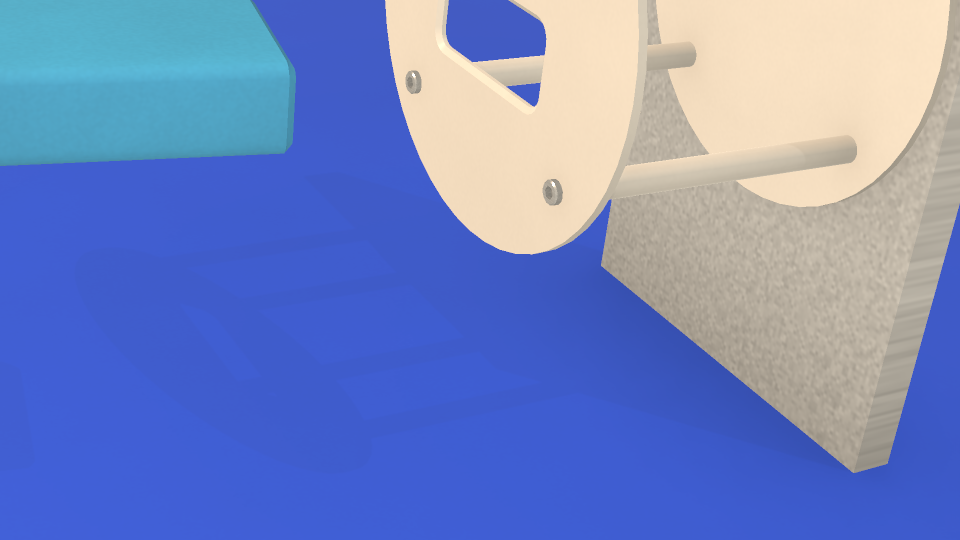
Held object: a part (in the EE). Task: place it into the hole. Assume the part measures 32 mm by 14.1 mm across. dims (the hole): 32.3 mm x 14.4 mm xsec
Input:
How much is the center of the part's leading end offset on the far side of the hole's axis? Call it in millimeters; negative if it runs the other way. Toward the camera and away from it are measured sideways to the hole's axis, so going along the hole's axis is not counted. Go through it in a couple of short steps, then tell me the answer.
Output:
Tip at (271, 71), hole at (487, 35)
Gap along the axis ≈ 40.7 mm
Pushed straight in, it lands at (505, 49)
Its miss has a component of 16.6 px to the near side
Scale that way ≈ 3.13 px/mm
Offset = 16.6 / 3.13 = 5.3 mm
So: -5.3

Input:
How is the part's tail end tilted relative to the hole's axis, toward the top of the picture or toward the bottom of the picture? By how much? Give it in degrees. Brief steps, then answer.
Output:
Tip at (271, 71)
30 mm back along its center line: (65, 76)
If it were straight, that would be at (73, 89)
The difference has a component of 13.8 px toward the top of the picture
At about 7.15 px/mm, that's 13.8 / 7.15 = 1.9 mm
Its tail end leans asin(1.9 / 30) = 4° that way, so its tip points toward the bottom of the picture
So: Up, 4°

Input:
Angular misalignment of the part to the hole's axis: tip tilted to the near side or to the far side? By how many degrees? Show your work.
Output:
If it were straight, the part would be seen about 67° from end-on
It's seen about 78° from end-on
Its tail end leans 78 - 67 = 11° to the far side, so its tip points to the near side
So: Near side, 11°

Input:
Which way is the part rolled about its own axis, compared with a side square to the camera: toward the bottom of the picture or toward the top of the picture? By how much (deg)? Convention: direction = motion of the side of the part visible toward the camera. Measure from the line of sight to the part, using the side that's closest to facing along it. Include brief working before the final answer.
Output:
Across its tip, its midline runs from (270, 107) to (273, 33)
Square to the camera, that would run from (273, 110) to (270, 31)
So it's rolled about 22° toward the bottom of the picture
So: Down, 22°

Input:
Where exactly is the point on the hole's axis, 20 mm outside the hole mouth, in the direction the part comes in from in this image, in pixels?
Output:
(378, 44)

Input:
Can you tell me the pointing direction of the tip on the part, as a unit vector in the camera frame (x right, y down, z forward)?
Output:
[0.94, -0.07, 0.33]

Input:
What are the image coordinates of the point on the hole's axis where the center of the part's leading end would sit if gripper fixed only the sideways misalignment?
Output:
(256, 55)
